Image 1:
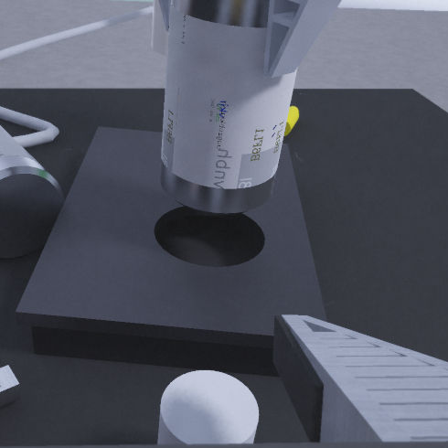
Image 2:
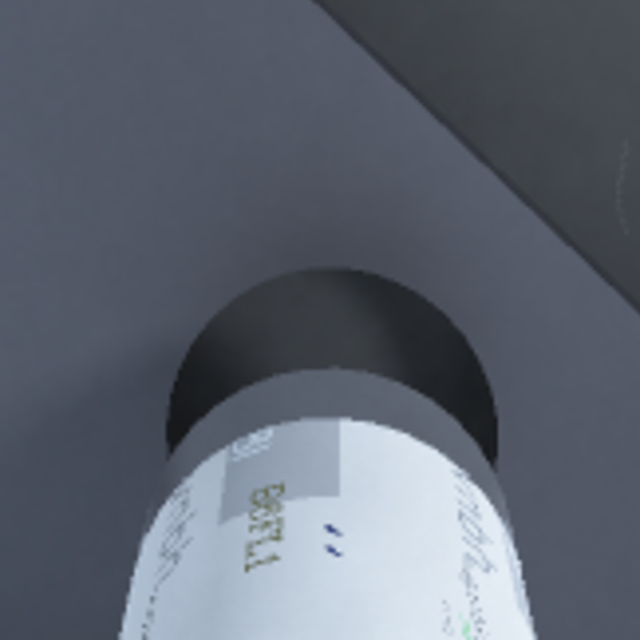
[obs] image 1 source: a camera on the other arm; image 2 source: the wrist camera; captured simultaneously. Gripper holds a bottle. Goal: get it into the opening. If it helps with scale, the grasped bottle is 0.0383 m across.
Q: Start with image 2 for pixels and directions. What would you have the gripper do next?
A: It's lined up and straight, so push it straight in.

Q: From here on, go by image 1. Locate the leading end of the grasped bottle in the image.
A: (215, 186)

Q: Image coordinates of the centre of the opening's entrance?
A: (209, 233)

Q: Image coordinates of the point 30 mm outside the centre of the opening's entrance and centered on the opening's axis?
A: (218, 157)

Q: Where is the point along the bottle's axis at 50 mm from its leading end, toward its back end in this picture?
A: (234, 37)

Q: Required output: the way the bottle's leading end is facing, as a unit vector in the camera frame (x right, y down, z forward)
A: [-0.08, 0.80, 0.60]

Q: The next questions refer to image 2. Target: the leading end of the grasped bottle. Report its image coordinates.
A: (327, 540)

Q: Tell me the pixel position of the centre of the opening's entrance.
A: (331, 435)

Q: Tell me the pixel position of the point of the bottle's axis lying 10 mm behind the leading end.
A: (327, 610)

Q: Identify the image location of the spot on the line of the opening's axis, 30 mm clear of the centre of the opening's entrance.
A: (324, 617)

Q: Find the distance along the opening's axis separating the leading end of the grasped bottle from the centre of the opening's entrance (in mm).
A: 19.0 mm

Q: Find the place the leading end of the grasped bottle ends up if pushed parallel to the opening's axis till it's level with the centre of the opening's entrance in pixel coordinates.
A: (332, 435)

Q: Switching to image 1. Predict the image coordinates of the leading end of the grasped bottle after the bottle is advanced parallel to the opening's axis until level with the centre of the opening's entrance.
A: (209, 233)

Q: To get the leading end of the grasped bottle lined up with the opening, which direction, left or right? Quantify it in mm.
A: left, 0.1 mm
